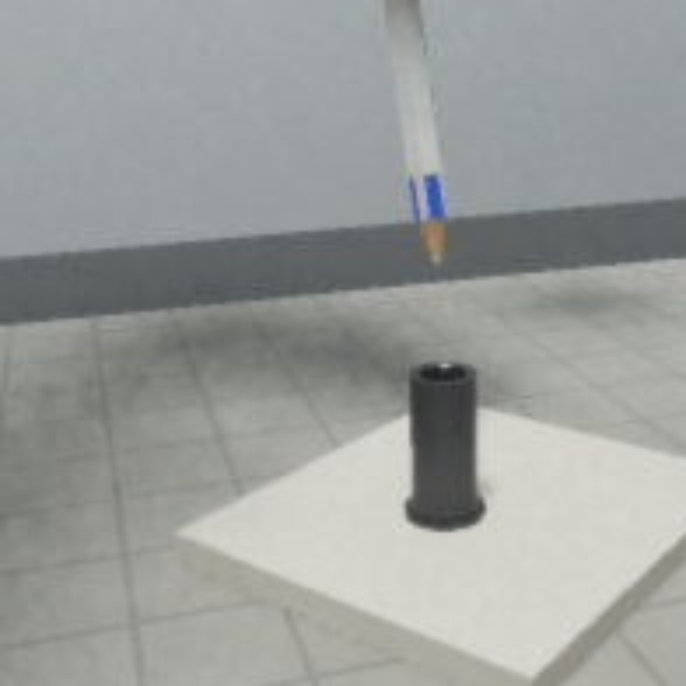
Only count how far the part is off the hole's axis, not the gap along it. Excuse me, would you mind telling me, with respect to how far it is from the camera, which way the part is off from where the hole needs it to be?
Too far from the camera

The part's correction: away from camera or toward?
Toward the camera.

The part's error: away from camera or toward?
Away from the camera.

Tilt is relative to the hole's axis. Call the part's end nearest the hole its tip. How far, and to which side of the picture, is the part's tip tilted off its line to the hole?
7° to the right

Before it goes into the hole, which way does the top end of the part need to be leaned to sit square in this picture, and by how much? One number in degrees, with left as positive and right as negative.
-7°

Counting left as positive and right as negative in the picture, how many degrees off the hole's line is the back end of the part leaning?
7°

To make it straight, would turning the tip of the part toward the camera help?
No

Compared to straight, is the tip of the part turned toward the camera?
Yes

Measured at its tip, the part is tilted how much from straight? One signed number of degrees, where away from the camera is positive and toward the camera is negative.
-7°
